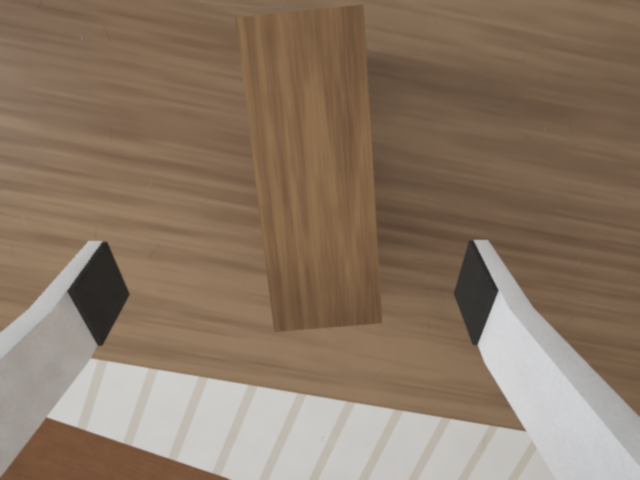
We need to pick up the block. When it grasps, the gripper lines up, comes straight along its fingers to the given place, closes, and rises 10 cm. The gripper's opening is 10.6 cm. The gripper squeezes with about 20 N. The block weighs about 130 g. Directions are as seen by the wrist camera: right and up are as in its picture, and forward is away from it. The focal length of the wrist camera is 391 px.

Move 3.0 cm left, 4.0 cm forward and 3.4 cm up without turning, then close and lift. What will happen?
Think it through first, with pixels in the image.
Open fingertips: (96, 179) and (352, 178)
Their height above the table: 2.0 cm
Way in: a finger hits the block at (375, 268).
Answer: A finger hits the block on the way in.
